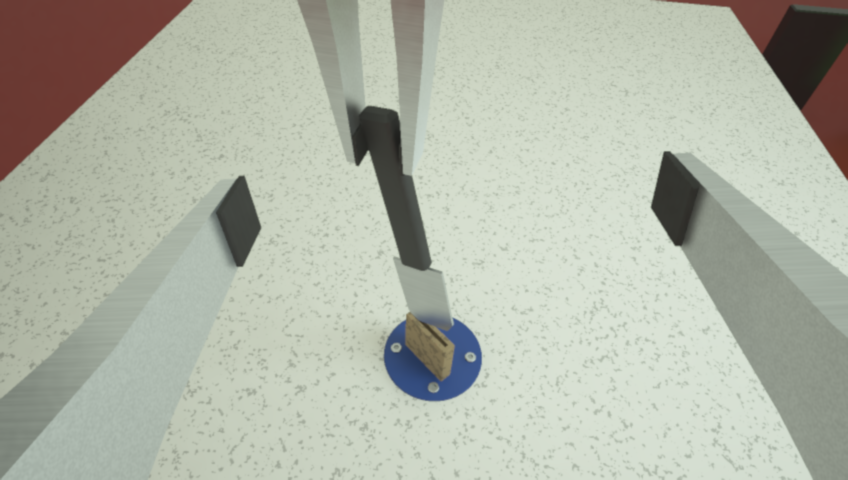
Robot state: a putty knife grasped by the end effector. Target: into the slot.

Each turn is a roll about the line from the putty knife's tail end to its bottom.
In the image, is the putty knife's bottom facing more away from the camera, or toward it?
away
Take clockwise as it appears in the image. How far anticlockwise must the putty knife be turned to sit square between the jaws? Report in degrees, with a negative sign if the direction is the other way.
11
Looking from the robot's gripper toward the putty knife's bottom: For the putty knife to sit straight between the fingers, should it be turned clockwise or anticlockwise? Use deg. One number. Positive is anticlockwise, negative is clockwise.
11
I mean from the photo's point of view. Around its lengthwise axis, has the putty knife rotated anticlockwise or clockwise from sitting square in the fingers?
clockwise
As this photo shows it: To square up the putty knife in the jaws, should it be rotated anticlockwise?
yes
